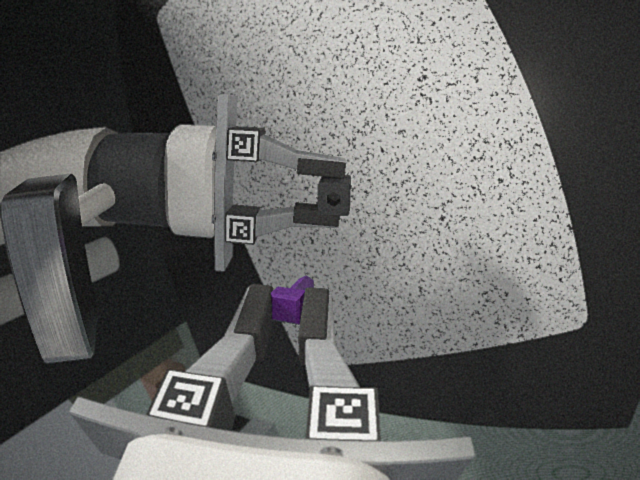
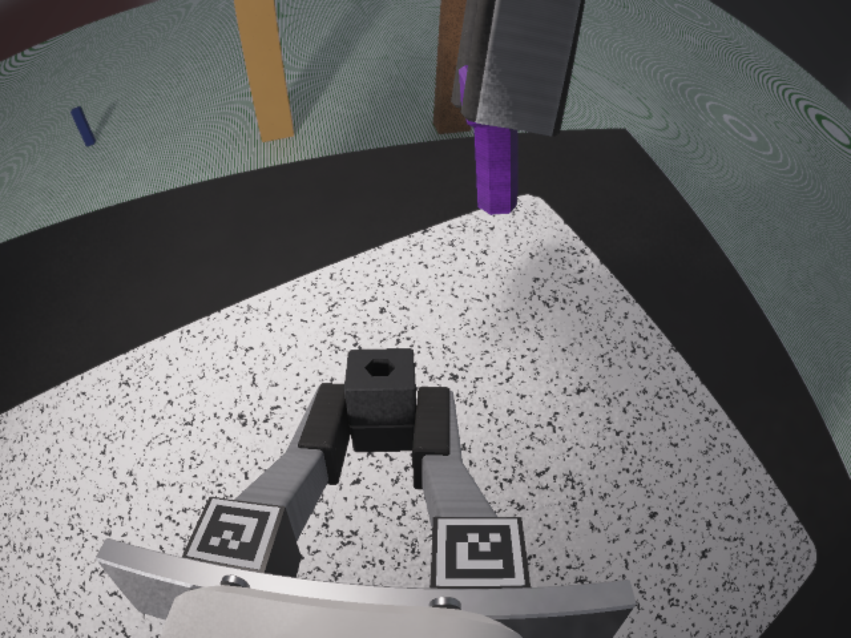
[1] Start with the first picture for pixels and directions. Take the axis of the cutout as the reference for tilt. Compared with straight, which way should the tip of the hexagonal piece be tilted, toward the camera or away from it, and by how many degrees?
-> Toward the camera, 4°
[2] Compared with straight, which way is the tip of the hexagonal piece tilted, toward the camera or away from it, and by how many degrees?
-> Away from the camera, 4°
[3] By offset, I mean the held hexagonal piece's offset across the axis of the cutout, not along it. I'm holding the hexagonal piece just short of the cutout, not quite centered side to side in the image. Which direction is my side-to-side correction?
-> Rightward.
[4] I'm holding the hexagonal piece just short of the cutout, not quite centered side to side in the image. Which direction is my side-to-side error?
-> Leftward.
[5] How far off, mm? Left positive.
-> 2 mm
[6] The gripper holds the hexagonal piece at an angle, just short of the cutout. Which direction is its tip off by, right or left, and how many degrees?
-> Right, 11 degrees
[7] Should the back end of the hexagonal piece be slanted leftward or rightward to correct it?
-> It should be slanted rightward.
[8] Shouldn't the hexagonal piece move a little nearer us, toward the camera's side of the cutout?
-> Yes
